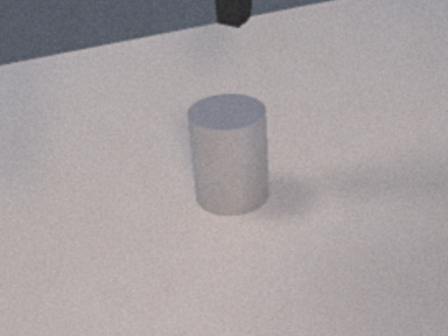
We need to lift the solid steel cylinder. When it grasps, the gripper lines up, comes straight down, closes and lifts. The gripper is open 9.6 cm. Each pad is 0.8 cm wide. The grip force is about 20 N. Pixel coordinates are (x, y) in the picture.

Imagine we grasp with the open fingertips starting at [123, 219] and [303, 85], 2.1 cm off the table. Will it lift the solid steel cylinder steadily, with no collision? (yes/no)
yes
